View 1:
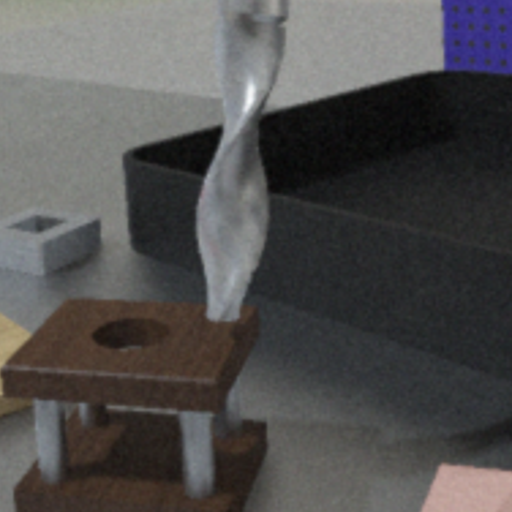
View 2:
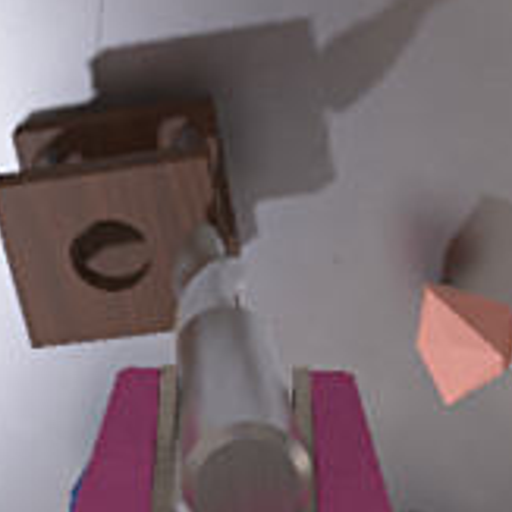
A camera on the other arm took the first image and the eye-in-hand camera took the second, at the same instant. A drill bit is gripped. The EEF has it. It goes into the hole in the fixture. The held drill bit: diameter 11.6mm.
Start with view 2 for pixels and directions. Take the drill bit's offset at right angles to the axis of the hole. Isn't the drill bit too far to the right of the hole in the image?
Yes

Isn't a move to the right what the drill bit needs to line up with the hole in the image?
No

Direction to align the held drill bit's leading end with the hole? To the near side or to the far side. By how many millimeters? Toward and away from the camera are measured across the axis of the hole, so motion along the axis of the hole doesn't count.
5 mm to the far side

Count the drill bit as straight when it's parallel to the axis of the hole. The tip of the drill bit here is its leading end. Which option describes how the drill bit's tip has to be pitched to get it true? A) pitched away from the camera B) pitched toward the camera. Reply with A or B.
B

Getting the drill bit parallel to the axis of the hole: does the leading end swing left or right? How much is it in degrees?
1.8 degrees right

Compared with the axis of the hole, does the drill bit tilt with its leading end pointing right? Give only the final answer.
No

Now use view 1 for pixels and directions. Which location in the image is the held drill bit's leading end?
(223, 315)

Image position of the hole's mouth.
(131, 333)

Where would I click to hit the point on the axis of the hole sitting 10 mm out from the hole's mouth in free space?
(126, 276)

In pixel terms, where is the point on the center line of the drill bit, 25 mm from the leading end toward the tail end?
(238, 162)

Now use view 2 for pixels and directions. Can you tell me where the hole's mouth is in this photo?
(110, 256)

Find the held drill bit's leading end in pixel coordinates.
(208, 255)

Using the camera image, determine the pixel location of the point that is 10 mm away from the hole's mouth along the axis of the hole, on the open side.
(103, 286)

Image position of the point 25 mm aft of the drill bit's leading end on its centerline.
(215, 298)

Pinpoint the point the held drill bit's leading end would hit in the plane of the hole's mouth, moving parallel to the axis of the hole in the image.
(209, 243)

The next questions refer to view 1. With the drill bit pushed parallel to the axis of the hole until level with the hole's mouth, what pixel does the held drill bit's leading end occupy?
(225, 339)
